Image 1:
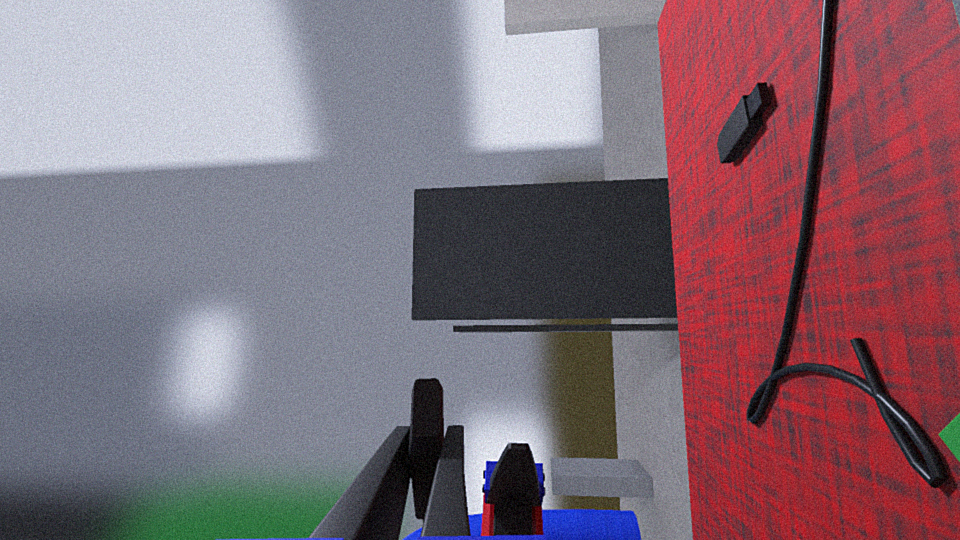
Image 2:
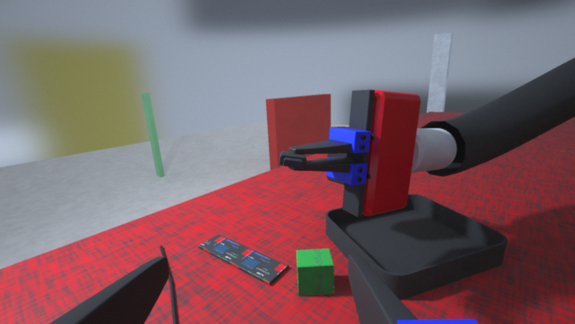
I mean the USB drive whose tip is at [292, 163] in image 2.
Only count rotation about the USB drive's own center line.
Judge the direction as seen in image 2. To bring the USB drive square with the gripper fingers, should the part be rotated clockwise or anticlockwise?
Anticlockwise
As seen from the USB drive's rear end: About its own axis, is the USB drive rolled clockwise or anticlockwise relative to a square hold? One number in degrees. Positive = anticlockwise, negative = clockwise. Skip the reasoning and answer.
5
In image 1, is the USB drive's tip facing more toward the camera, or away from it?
Away
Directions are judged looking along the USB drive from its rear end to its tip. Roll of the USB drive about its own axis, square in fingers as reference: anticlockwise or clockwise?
Anticlockwise
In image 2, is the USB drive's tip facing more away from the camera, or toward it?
Toward
